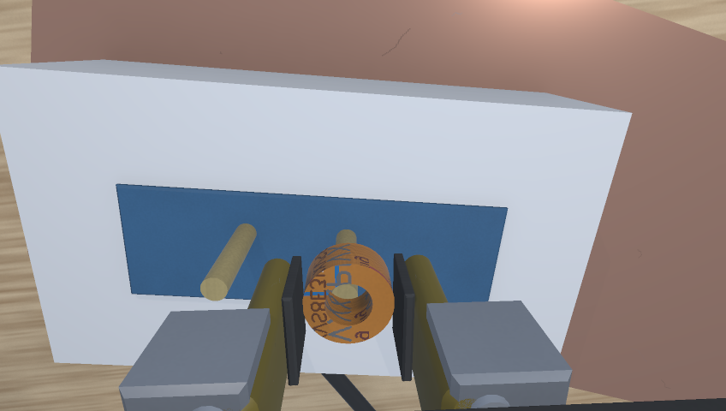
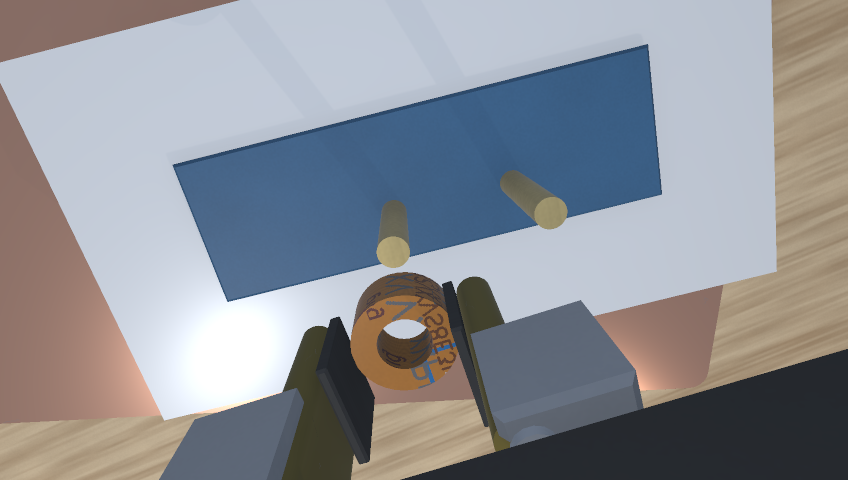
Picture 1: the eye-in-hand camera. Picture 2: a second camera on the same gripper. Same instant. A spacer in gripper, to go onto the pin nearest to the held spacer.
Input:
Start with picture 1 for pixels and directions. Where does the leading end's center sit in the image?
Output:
(348, 280)

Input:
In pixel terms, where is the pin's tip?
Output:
(344, 296)

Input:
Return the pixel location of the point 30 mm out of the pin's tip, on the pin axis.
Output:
(342, 370)

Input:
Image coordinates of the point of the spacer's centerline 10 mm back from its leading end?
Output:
(348, 301)

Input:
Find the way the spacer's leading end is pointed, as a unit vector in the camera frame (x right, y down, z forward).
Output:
[-0.04, -0.33, 0.94]

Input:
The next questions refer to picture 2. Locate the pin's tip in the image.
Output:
(393, 252)

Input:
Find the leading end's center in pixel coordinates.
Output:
(404, 316)

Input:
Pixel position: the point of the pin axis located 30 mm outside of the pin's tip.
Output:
(392, 307)

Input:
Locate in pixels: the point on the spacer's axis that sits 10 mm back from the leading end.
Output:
(404, 340)

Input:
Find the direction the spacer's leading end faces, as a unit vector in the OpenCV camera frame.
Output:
[-0.04, -0.33, 0.94]

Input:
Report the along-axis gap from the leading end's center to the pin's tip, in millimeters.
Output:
10.5

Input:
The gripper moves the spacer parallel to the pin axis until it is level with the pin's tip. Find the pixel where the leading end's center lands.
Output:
(403, 297)

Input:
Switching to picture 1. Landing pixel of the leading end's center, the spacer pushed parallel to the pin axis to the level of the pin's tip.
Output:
(348, 260)

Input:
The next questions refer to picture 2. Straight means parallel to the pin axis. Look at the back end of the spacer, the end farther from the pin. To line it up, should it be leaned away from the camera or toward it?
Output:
Toward it

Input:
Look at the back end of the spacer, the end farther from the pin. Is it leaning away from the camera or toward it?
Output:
Away

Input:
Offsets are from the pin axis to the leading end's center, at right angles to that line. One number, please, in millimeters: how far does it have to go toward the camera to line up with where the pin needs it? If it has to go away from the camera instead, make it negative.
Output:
+11.4 mm

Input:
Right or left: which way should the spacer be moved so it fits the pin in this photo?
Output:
left

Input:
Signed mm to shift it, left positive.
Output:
2.4 mm

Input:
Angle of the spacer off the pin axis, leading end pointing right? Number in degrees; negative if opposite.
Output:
0.5
